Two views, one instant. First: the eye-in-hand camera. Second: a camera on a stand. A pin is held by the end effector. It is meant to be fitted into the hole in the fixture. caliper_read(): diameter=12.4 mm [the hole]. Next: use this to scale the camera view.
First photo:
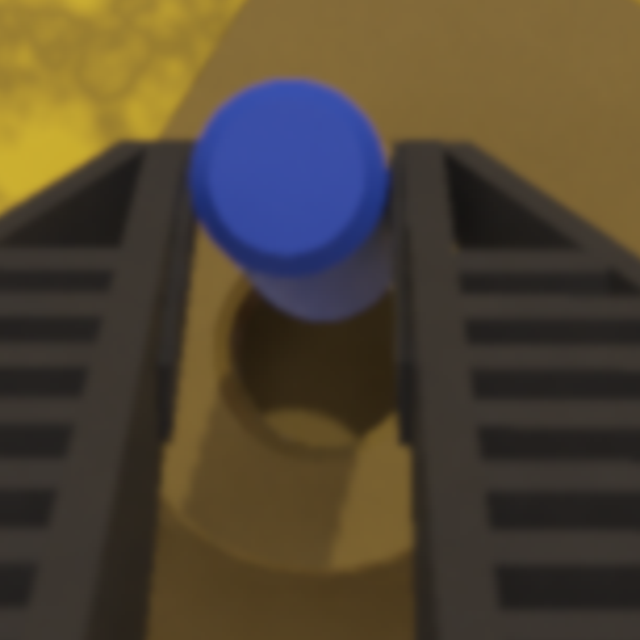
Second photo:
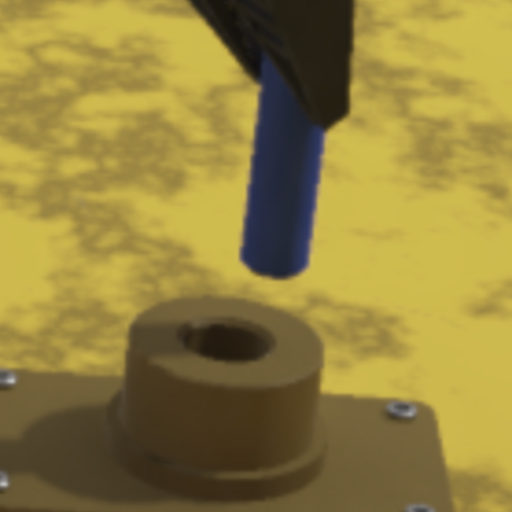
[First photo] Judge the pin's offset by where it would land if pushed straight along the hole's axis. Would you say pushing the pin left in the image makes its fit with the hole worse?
No
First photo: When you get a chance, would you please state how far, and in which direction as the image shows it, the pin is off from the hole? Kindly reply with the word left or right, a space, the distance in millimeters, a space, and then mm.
right 0.6 mm
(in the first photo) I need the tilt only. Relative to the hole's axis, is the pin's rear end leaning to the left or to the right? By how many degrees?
1° left
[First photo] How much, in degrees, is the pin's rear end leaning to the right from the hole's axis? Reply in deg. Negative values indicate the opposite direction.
-1
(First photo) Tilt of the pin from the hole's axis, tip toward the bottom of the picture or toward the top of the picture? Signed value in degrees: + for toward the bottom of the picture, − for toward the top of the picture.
1
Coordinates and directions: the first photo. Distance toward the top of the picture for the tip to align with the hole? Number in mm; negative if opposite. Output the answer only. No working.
-6.3
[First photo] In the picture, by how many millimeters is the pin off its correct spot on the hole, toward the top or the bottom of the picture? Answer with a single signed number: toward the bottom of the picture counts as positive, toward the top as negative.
-6.3 mm
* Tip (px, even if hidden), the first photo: (324, 239)
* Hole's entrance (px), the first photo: (321, 349)
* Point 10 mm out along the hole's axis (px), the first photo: (314, 343)
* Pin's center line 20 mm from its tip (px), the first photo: (304, 204)
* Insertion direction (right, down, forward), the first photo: [0.03, 0.24, 0.97]
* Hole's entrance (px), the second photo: (226, 338)
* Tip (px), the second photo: (273, 267)
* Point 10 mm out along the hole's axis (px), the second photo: (233, 276)
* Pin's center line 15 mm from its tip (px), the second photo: (285, 171)
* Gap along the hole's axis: 10.4 mm
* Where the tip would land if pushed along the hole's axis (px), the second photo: (265, 333)
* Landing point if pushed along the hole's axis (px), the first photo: (330, 251)
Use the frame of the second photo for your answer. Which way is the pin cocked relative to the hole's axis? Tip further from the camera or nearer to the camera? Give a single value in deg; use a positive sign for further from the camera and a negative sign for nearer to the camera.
-1
